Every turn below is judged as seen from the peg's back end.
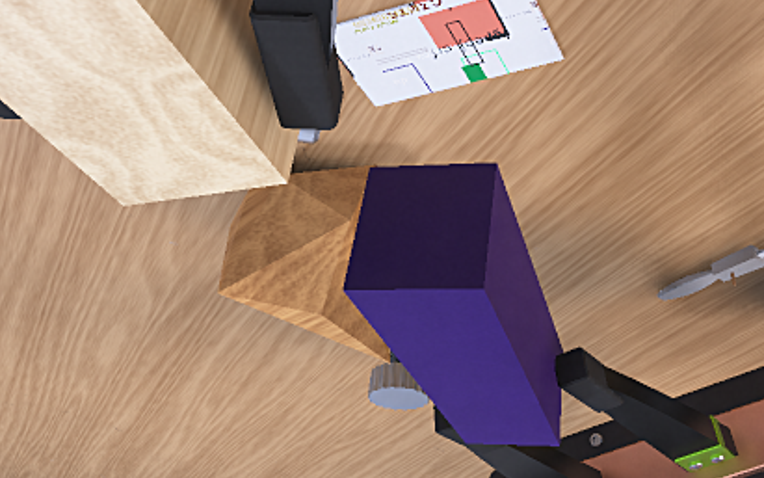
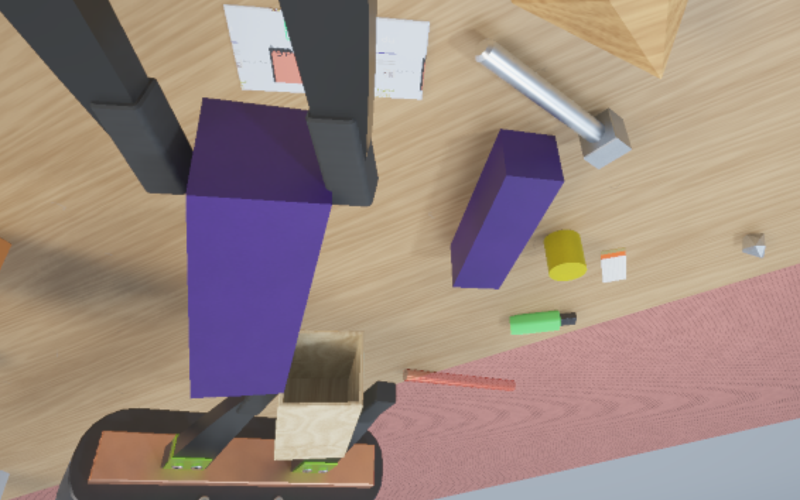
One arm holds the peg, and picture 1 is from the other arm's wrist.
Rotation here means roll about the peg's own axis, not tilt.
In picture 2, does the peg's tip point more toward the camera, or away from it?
away
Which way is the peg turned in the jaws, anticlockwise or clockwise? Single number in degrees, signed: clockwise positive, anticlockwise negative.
-14
